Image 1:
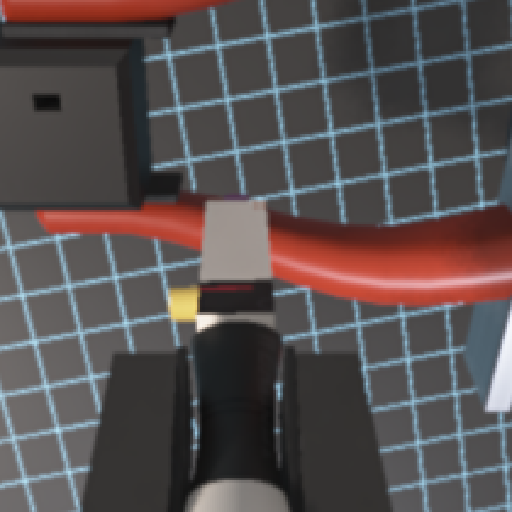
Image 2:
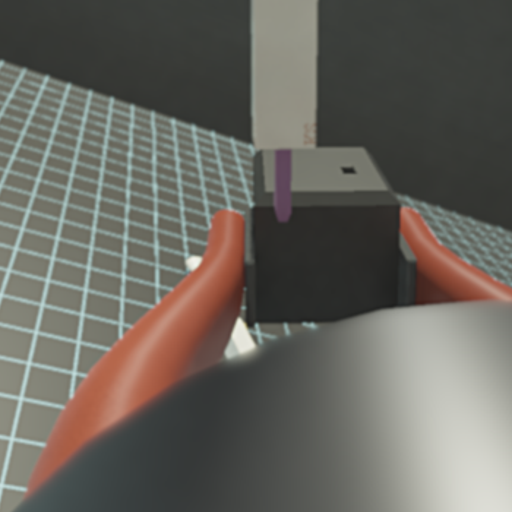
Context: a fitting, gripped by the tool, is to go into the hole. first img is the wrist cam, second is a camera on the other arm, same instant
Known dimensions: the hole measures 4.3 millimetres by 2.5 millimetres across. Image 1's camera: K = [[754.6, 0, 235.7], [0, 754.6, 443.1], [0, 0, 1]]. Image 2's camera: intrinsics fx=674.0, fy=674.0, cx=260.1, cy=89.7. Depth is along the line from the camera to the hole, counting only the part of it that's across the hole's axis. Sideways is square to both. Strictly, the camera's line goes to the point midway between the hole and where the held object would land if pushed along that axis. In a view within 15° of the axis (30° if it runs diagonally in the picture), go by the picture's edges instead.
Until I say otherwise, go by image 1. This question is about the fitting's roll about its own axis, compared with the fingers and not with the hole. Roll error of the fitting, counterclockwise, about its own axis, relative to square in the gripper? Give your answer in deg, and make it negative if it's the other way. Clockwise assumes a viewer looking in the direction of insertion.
2
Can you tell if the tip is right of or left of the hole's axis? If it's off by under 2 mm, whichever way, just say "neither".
Right
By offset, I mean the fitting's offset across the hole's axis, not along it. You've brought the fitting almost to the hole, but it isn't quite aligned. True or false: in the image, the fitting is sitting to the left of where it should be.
False
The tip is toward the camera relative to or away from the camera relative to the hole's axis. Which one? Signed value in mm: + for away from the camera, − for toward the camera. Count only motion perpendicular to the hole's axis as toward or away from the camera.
3
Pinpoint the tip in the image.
[236, 197]
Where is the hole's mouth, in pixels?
[47, 103]
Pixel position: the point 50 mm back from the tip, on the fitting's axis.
[236, 356]
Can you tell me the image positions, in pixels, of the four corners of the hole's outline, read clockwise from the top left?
[32, 94], [59, 94], [61, 111], [35, 111]
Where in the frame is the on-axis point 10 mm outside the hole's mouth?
[34, 121]
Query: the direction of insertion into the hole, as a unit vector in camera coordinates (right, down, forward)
[0.00, -0.63, 0.78]
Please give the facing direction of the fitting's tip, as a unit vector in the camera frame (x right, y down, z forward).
[0.00, -0.63, 0.78]
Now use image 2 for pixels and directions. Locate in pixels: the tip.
[282, 218]
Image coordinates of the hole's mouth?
[348, 170]
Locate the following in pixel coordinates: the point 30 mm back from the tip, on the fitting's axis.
[282, 19]
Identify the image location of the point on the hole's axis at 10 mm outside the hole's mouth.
[349, 120]
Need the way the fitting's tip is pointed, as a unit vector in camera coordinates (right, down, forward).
[0.00, 0.98, 0.20]
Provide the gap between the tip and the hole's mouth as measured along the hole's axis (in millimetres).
3 mm
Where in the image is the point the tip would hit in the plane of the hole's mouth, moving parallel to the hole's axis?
[282, 234]
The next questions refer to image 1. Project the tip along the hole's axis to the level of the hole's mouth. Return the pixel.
[236, 192]
